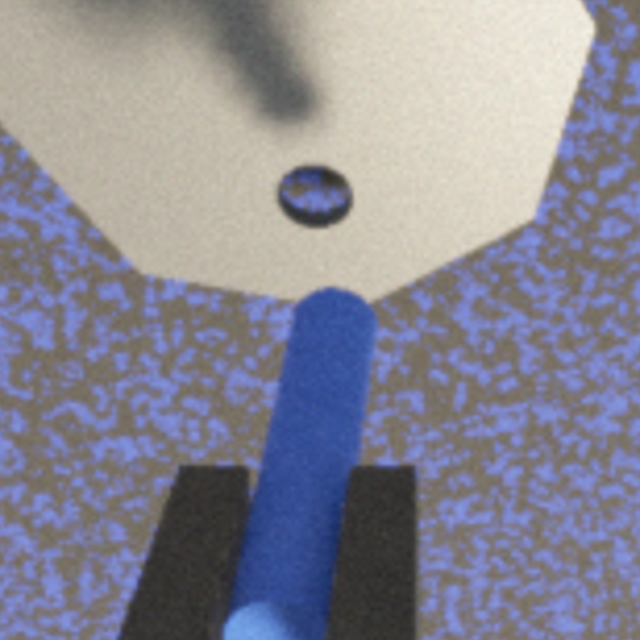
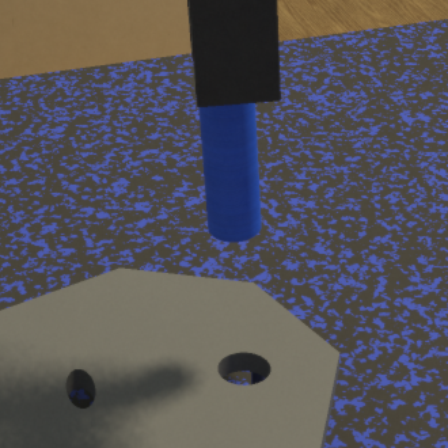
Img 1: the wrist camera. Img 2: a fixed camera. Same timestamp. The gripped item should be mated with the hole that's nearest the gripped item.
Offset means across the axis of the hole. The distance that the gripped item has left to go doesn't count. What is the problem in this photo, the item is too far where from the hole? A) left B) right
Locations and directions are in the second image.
A
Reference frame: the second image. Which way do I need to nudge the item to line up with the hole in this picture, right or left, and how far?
Right, 2.1 mm
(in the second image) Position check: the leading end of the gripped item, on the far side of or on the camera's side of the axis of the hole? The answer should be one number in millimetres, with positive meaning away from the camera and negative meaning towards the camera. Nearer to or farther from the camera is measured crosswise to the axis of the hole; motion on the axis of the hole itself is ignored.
3.7
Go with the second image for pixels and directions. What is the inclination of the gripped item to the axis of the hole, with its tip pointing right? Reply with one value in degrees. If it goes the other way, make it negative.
3
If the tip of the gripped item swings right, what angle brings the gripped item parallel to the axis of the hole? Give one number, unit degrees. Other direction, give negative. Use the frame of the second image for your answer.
-3
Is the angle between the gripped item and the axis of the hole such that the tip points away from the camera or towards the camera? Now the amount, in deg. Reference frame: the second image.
away, 4°
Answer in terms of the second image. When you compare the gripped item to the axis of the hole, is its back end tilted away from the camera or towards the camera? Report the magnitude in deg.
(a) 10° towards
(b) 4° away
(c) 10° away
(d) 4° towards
d
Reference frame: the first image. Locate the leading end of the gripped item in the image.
[335, 322]
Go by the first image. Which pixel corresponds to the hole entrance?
[315, 196]
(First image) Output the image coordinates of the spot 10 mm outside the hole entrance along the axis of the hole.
[312, 233]
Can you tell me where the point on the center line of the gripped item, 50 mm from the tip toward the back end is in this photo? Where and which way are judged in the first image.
[289, 580]
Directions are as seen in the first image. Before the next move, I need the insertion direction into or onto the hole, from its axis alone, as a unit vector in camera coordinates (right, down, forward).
[-0.10, -0.65, 0.75]
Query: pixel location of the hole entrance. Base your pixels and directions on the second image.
[244, 368]
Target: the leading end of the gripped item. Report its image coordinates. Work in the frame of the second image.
[234, 226]
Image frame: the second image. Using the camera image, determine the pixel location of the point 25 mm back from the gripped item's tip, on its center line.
[228, 125]
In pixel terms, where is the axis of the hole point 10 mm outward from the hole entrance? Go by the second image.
[244, 331]
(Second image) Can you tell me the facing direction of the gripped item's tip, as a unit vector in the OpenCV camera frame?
[0.07, 0.85, 0.52]
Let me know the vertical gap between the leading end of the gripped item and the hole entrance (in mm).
34.1 mm
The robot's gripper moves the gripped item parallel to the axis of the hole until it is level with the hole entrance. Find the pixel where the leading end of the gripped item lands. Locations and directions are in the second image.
[234, 358]
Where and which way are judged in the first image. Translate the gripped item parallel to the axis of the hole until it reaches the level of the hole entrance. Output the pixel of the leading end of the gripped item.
[340, 185]
